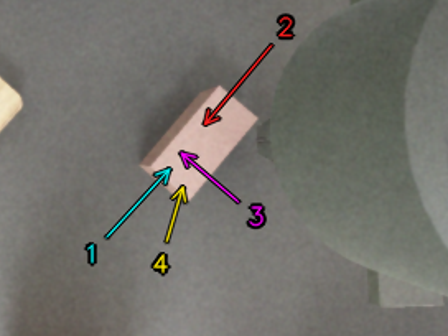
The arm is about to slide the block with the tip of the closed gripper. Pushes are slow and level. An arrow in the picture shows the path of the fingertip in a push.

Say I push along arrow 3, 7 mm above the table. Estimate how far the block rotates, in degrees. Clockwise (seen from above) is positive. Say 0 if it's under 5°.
40
